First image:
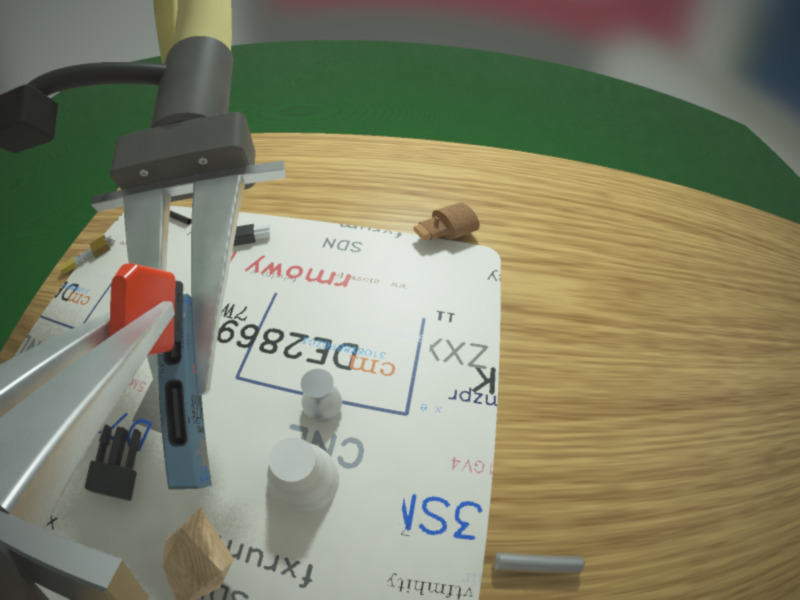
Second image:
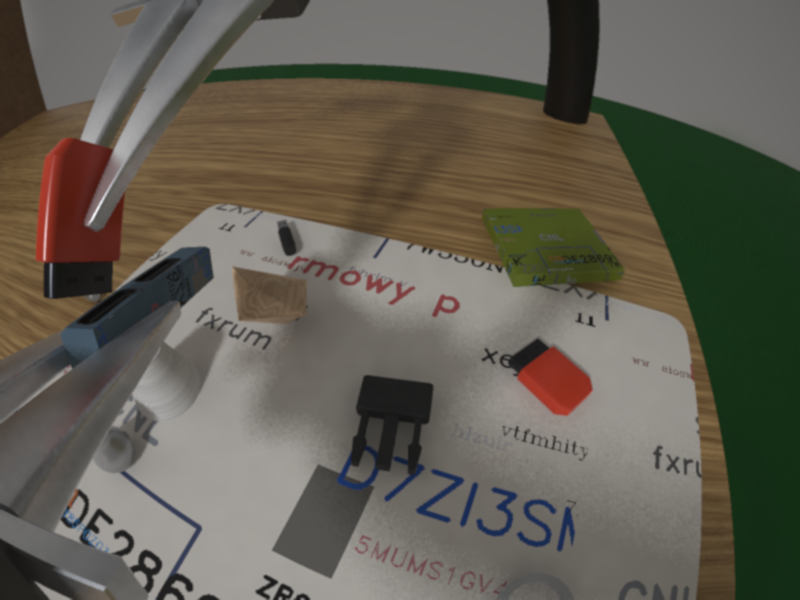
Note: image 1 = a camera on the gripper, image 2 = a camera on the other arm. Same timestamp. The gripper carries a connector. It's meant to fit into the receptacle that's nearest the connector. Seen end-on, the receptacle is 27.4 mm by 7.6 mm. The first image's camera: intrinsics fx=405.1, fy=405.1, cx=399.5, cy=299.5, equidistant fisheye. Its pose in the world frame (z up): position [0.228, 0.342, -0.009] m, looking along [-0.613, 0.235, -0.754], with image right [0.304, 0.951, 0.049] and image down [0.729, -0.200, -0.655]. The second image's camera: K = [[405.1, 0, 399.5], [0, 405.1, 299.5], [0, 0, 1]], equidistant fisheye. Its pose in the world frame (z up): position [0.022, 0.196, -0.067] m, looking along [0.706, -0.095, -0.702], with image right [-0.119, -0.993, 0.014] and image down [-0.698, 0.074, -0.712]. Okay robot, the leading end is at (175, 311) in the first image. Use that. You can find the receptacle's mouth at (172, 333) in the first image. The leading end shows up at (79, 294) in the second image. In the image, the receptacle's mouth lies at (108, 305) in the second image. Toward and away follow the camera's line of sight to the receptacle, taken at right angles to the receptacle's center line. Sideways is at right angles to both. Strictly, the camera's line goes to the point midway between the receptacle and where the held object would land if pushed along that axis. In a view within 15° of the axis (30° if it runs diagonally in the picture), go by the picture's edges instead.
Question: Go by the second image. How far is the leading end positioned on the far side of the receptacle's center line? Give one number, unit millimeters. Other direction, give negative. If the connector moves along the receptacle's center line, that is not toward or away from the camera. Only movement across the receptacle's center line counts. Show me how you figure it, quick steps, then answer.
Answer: The second image: leading end at (79, 294), receptacle at (108, 305)
The first image: leading end at (175, 311), receptacle at (172, 333)
Let g be the gap along the axis, d the offset away from the second image's camera, and s the offset to the right in the second image
s ≈ -8.7 mm
In the second image it looks 5.7 mm out along the axis: 0.95 g + 0.31 d + 0.01 s = 5.7
In the first image it looks 3.6 mm out along the axis: 0.48 g - 0.86 d + 0.15 s = 3.6
Solving: g = 6.7 mm, d = -1.9 mm
=> -1.9
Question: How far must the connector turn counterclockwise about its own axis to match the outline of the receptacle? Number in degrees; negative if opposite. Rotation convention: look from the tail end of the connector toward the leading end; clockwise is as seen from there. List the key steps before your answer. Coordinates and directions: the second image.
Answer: Across its leading end, its midline runs from (46, 298) to (108, 291)
Matched to the receptacle, that would run from (51, 299) to (104, 291)
So it's rolled about 10° clockwise
=> 10
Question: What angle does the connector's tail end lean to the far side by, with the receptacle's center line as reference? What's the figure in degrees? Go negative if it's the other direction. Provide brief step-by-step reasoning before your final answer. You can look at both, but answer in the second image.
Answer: If it were straight, the connector would be seen about 74° from end-on
It's seen about 83° from end-on
Its tail end leans 83 - 74 = 9° to the far side, so its leading end points to the near side
=> 9
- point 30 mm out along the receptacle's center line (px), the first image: (142, 312)
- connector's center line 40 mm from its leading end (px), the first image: (127, 310)
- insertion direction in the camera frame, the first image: [-0.12, 0.33, 0.94]
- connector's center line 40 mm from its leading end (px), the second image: (88, 166)
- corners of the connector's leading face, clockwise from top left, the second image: (41, 297), (102, 290), (115, 292), (52, 299)
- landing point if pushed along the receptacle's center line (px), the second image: (84, 314)
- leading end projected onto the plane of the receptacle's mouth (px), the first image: (181, 316)
